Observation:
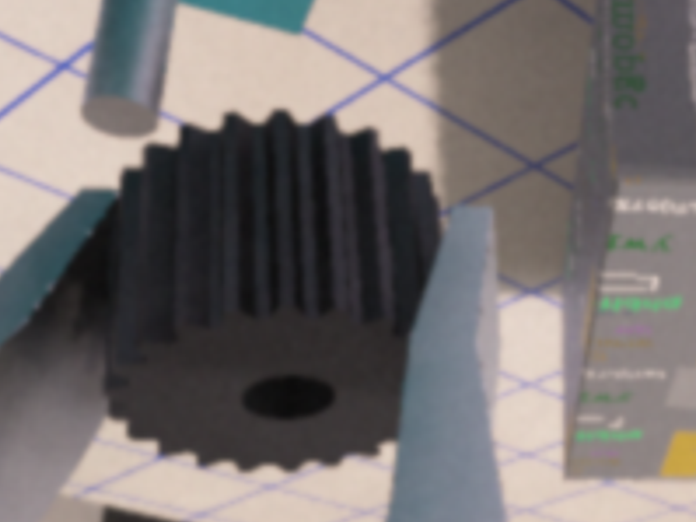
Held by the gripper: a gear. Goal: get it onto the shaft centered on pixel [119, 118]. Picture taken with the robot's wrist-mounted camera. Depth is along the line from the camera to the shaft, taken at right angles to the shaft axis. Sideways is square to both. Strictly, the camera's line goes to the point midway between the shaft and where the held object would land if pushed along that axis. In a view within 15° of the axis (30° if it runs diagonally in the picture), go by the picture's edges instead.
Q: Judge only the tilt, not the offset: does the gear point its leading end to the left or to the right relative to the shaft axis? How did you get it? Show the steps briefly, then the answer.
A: Leading end at [282, 211]
20 mm back along its center line: [288, 370]
If it were straight, that would be at [265, 380]
The difference has a component of 19.6 px to the right
At about 10.4 px/mm, that's 19.6 / 10.4 = 1.9 mm
Its back end leans asin(1.9 / 20) = 5° that way, so its leading end points to the left
Final answer: Left
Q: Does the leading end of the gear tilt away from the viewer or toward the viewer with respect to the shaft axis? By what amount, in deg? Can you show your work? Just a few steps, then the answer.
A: If it were straight, the gear would be seen about 59° from end-on
It's seen about 53° from end-on
Its back end leans 59 - 53 = 6° toward the viewer, so its leading end points away from the viewer
Final answer: Away, 6°
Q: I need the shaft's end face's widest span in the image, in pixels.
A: 80 px
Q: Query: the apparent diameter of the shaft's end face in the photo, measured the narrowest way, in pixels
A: 40 px
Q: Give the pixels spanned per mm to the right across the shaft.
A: 10.2
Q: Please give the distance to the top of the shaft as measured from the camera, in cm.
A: 15.8 cm
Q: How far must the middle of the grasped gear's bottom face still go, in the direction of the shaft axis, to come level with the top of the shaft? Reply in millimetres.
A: 10.9 mm
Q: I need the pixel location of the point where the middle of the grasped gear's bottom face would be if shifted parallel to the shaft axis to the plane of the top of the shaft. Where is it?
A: [291, 128]
